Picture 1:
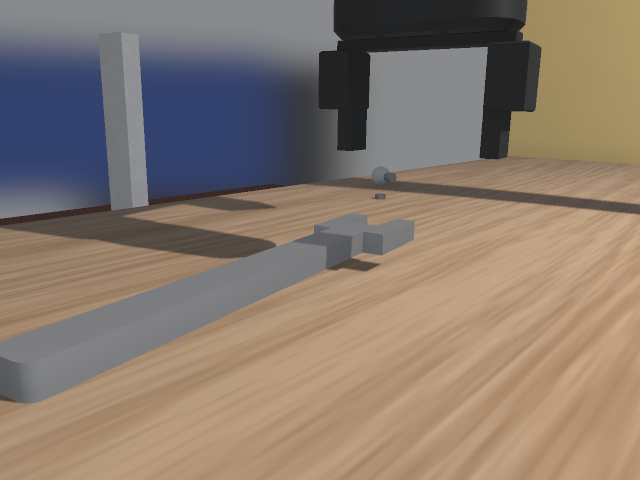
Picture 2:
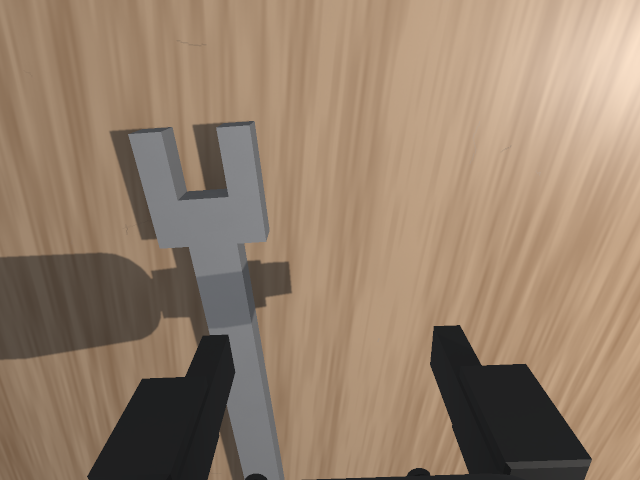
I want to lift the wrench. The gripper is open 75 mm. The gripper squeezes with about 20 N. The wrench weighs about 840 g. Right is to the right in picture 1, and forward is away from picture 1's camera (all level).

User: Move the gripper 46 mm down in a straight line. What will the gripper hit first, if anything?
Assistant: Nothing
